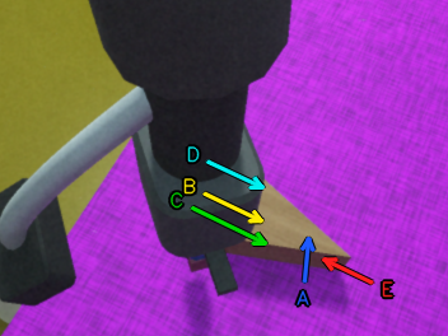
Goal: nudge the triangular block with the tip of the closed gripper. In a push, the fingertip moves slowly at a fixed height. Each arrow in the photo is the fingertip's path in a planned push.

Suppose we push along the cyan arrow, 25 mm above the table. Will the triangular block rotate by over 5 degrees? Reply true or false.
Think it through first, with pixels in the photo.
The push goes from (208, 161) to (262, 187).
In the photo, it goes mostly right.
The center of mass is at (271, 228). Projected to the push's height, it's at (273, 223).
The push's line passes above the center of mass.
Pushing right, above the center of mass, turns it clockwise.
Answer: true
